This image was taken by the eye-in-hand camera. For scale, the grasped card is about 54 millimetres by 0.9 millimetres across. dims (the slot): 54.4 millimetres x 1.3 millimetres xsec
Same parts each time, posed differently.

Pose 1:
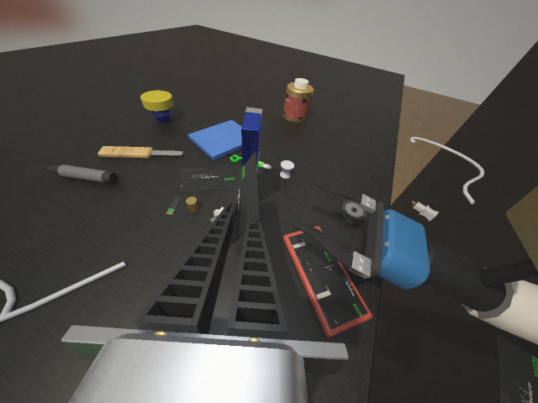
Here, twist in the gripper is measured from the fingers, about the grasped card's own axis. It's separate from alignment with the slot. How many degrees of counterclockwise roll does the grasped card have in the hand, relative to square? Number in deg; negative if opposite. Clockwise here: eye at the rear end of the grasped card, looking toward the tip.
-30.5
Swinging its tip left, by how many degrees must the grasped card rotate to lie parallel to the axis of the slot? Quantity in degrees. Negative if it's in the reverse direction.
-6.1
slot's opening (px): [247, 159]
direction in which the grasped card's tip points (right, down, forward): [-0.07, -0.73, 0.68]

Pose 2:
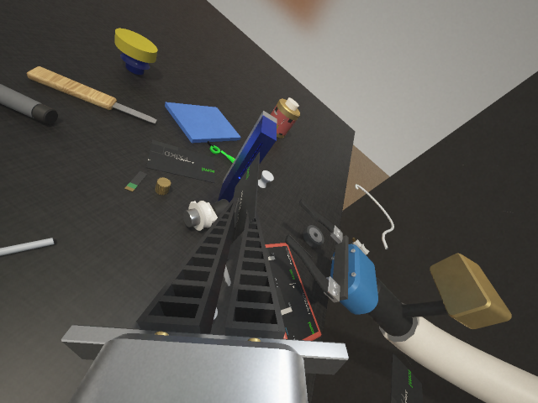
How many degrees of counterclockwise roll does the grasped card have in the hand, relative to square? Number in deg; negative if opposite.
-27.0
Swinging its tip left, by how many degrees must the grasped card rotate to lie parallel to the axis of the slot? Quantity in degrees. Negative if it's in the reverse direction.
-0.9
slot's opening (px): [250, 162]
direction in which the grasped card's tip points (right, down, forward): [0.00, -0.70, 0.71]

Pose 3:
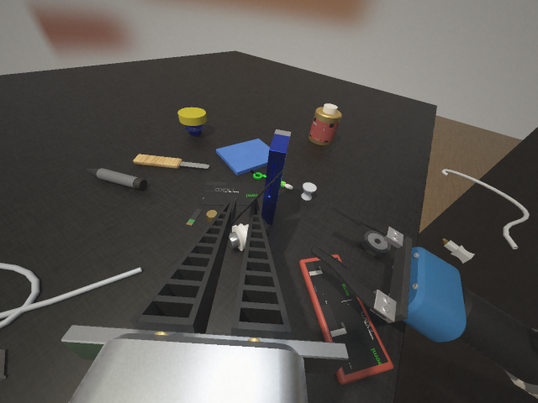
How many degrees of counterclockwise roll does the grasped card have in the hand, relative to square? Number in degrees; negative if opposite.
-29.4
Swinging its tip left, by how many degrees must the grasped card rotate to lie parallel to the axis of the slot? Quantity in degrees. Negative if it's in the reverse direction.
17.1
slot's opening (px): [271, 179]
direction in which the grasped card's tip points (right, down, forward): [0.43, -0.50, 0.75]

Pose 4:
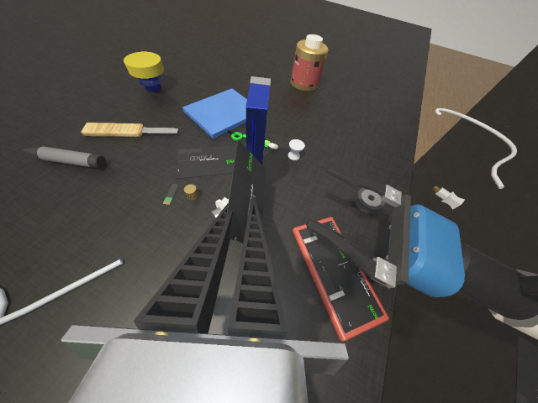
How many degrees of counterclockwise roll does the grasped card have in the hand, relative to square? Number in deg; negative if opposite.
30.9
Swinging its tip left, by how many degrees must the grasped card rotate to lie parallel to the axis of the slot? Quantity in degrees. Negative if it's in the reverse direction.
-1.3
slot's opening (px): [253, 143]
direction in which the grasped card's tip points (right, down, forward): [0.06, -0.93, 0.37]

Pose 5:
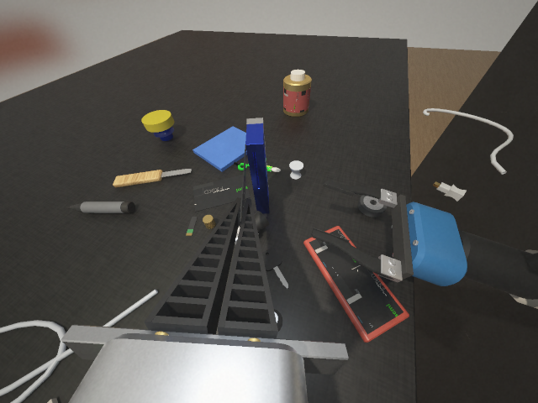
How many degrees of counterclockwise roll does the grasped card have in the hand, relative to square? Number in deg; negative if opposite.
-0.1
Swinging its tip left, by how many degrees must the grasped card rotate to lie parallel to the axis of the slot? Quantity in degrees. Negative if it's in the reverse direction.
0.0
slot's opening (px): [256, 172]
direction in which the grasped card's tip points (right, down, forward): [-0.03, -0.78, 0.62]
